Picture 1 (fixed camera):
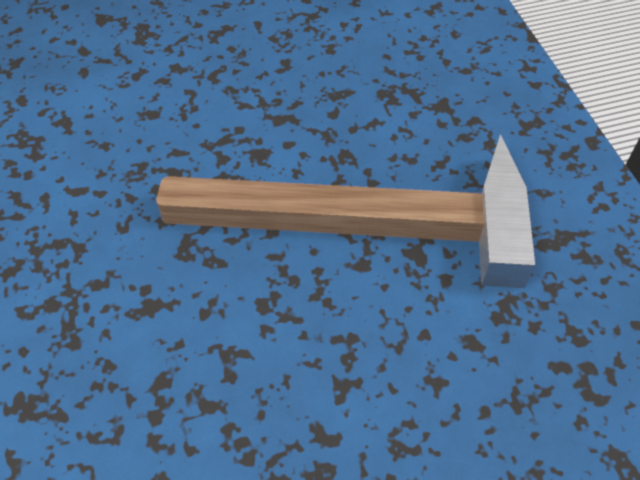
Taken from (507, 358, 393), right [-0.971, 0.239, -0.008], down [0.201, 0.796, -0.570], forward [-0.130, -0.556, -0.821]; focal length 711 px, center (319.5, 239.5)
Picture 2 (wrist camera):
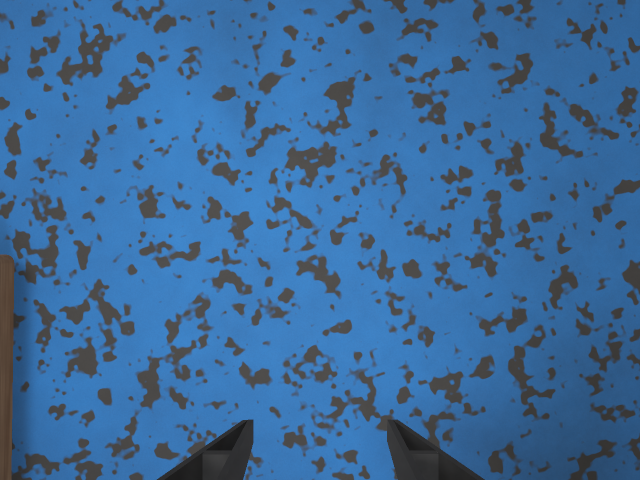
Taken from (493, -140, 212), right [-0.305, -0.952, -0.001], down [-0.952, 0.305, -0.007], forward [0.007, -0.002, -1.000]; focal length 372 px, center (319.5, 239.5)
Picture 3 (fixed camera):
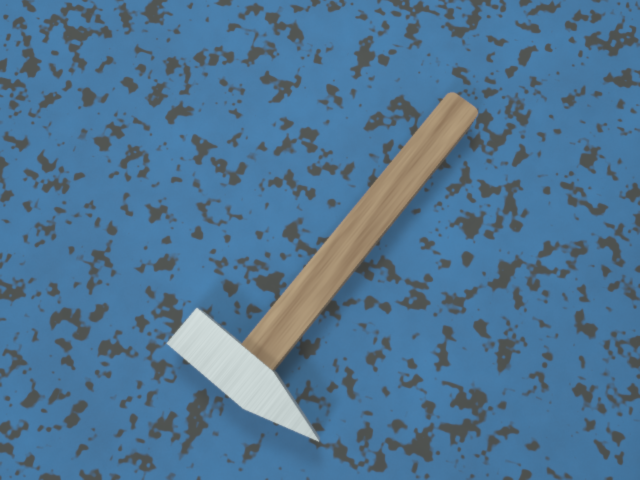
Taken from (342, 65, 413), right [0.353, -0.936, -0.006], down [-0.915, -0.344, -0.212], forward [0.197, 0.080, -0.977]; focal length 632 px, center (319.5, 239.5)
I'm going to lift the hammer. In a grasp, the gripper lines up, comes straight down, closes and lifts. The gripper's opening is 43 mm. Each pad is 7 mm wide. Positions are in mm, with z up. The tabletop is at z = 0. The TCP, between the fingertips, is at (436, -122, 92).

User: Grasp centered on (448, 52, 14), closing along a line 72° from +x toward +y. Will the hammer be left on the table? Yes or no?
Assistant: Yes
